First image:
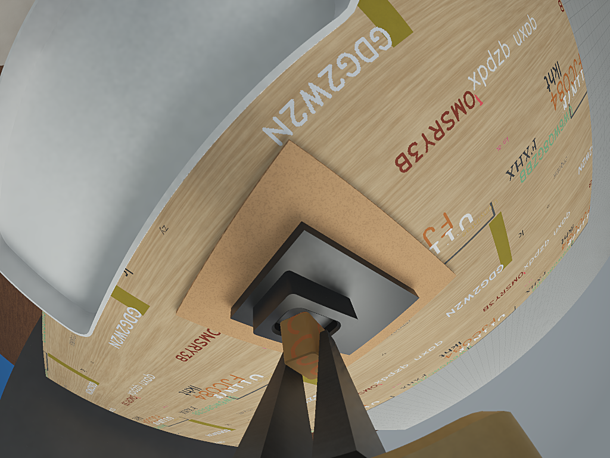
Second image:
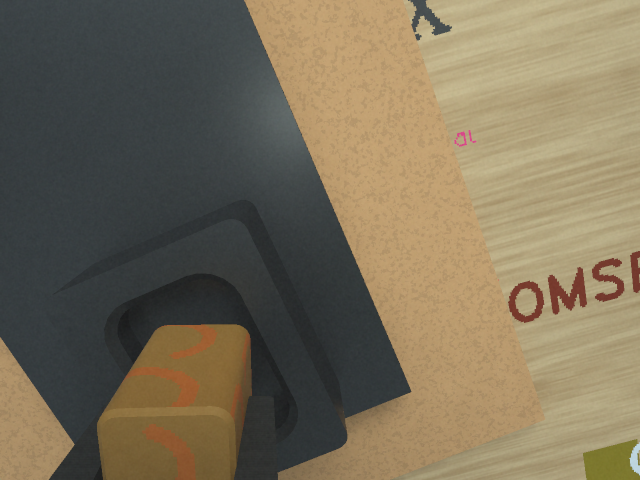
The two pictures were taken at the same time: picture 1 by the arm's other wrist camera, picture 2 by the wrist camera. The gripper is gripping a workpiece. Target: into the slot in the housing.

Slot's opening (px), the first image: (307, 328)
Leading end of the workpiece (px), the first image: (304, 328)
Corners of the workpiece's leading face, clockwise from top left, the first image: (279, 321), (305, 310), (327, 333), (304, 343)
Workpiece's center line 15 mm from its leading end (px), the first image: (309, 354)
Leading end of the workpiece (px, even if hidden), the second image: (205, 395)
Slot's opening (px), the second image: (204, 376)
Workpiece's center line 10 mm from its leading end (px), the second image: (192, 437)
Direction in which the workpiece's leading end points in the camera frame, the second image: [-0.06, -0.25, 0.97]
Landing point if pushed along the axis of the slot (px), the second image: (206, 390)
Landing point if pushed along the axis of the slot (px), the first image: (304, 326)

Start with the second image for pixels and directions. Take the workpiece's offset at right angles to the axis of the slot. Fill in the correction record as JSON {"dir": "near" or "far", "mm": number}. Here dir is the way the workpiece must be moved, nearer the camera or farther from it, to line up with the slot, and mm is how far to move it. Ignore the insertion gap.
{"dir": "near", "mm": 2.3}

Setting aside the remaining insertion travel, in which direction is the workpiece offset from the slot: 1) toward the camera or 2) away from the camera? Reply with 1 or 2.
2

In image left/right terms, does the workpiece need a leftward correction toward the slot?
Yes

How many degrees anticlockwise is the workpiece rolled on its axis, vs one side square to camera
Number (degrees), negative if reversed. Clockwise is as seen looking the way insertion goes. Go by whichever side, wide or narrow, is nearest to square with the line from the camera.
17

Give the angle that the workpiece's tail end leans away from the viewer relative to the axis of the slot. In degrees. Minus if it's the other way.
-1

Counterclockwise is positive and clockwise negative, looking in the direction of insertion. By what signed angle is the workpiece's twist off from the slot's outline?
-24°

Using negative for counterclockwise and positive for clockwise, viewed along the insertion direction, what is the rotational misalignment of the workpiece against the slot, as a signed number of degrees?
+24°

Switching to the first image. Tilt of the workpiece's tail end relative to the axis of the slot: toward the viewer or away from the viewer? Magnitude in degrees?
1 degree away
